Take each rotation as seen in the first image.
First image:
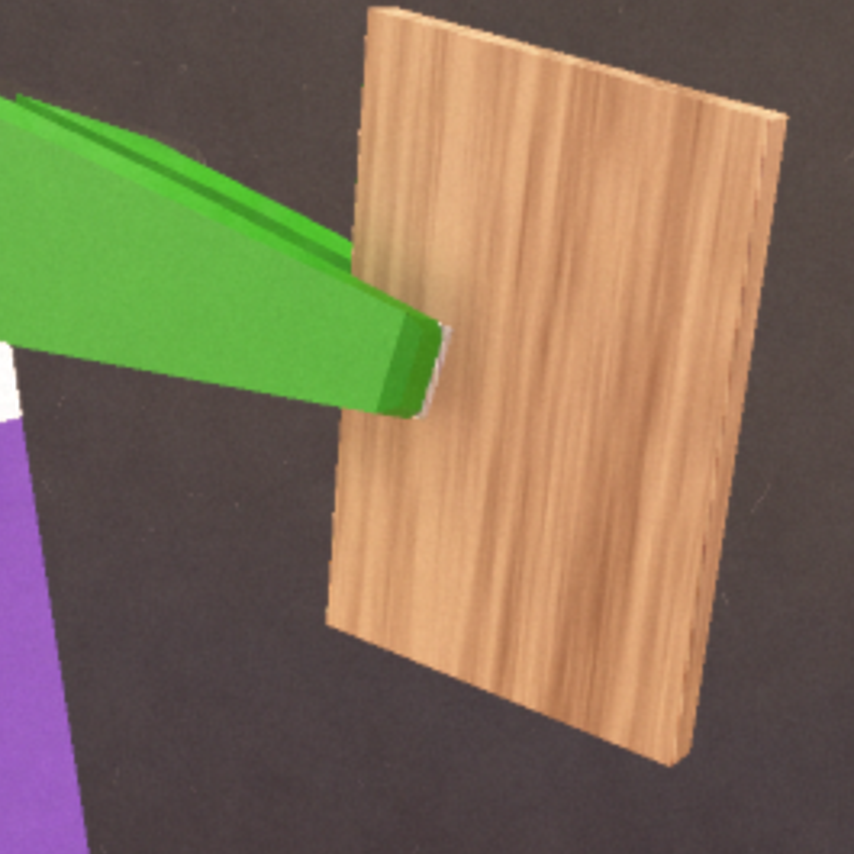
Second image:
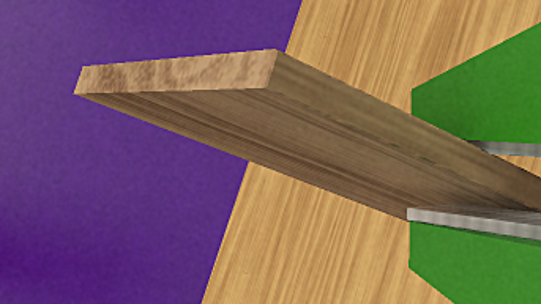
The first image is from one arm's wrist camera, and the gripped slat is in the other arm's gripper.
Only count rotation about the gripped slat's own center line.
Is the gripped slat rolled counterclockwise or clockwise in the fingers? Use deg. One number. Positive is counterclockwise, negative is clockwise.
19

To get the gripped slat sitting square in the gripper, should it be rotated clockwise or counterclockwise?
Clockwise
